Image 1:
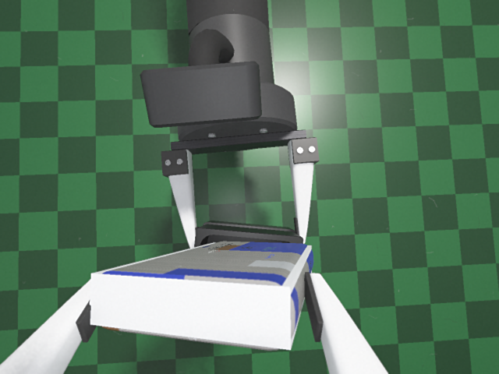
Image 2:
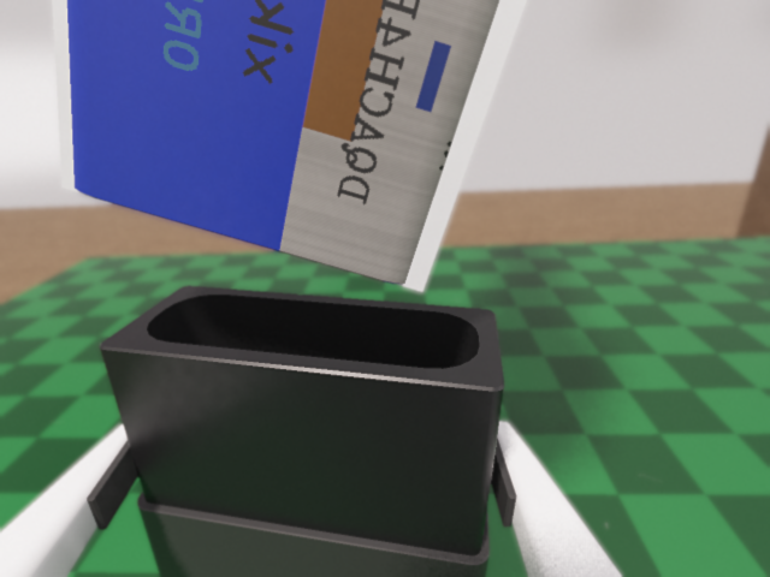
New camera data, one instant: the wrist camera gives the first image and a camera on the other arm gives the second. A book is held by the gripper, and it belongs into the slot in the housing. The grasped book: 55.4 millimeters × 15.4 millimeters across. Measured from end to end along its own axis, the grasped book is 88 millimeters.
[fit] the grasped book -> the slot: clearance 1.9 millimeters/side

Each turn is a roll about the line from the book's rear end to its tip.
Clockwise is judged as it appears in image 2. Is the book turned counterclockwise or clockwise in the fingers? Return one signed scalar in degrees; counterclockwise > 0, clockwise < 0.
0
